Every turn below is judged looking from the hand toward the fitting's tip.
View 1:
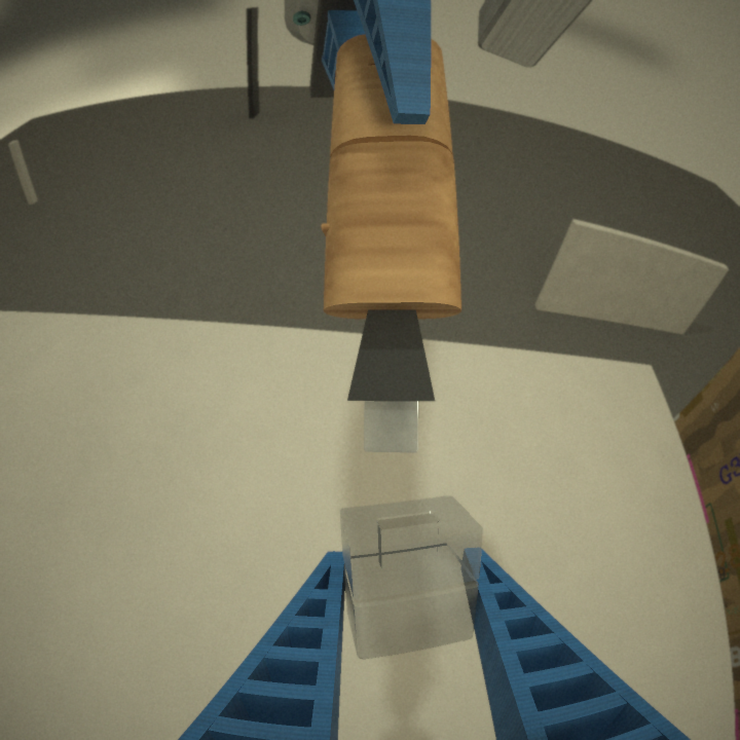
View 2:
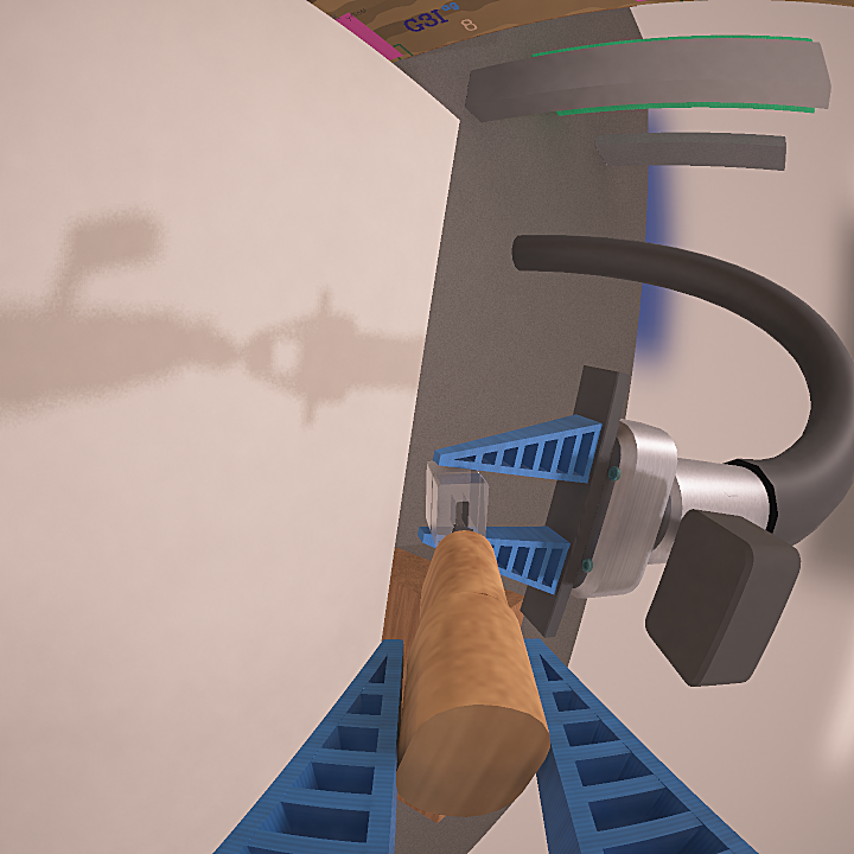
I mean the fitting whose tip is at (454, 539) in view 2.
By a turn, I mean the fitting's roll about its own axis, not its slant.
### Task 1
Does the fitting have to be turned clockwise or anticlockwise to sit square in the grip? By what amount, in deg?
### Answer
16° anticlockwise
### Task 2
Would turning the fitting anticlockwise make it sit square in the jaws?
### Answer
yes
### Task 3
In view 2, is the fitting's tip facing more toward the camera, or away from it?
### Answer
away
